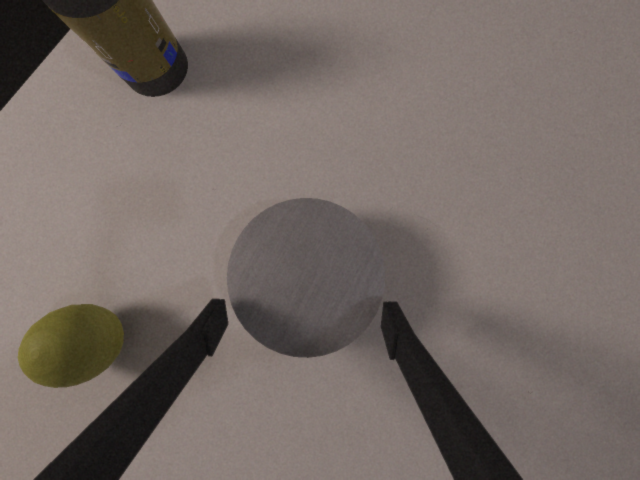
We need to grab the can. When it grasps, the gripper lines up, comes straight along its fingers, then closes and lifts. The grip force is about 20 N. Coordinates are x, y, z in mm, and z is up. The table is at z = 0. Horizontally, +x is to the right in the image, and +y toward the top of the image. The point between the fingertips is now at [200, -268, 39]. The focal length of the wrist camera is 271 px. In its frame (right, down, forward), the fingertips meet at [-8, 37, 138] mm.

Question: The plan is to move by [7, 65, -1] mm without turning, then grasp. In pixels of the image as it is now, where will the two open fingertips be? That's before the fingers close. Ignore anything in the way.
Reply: [245, 189] and [390, 190]

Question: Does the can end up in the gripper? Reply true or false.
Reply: false
